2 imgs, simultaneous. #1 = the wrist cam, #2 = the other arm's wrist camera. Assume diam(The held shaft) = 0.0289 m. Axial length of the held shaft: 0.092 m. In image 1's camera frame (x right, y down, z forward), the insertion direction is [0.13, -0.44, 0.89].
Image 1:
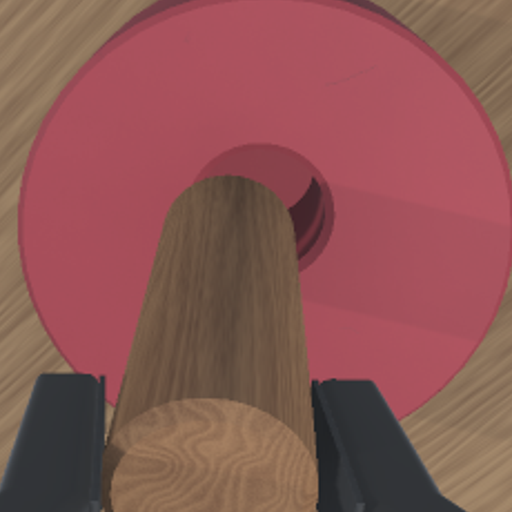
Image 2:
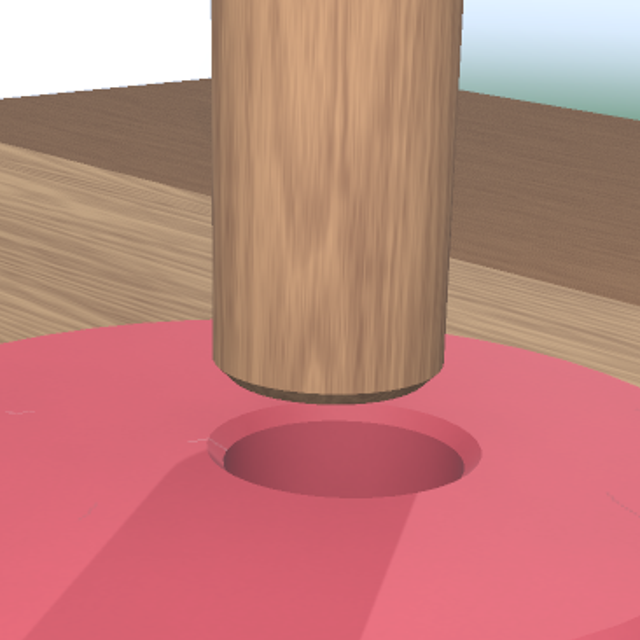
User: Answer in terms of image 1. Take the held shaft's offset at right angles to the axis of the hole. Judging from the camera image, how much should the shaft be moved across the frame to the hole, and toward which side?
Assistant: 7 mm toward the right

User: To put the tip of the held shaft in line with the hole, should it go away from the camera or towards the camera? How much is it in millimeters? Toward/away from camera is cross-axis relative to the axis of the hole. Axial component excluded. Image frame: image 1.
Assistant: Towards, 2 mm

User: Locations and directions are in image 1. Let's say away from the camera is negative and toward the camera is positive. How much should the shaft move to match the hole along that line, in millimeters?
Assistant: +2 mm

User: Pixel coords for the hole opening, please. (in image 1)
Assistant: (260, 215)

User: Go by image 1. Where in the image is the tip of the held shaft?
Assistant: (228, 234)

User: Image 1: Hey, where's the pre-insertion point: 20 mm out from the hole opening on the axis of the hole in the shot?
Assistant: (260, 248)

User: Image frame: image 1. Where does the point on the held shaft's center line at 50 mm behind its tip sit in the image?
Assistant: (220, 343)

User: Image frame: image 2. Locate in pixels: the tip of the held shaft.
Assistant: (328, 372)

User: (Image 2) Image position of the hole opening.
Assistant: (344, 446)

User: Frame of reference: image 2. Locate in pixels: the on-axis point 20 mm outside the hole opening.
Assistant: (349, 287)

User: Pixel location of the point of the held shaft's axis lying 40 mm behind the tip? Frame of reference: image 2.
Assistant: (336, 41)

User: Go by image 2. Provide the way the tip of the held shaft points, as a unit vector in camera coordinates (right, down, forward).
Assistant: [-0.04, 0.92, 0.39]

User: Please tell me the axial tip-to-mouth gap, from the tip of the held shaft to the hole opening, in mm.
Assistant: 7 mm

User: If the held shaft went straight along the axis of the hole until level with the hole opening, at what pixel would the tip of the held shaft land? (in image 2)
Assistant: (326, 426)

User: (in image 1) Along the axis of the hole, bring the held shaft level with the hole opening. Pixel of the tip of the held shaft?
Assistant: (229, 223)

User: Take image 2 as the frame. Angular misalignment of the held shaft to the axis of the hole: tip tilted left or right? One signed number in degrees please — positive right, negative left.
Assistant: 0
